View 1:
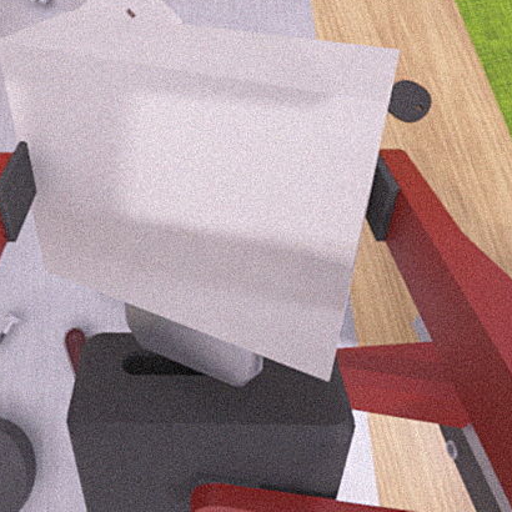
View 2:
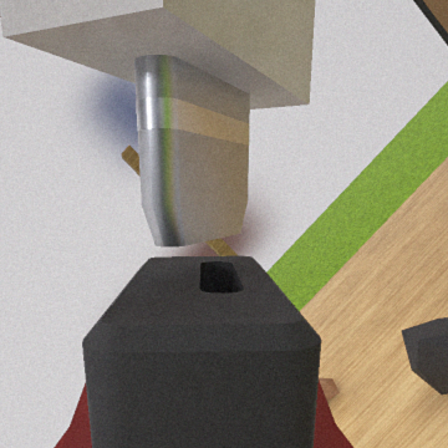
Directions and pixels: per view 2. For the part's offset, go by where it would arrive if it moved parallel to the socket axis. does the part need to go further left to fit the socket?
no
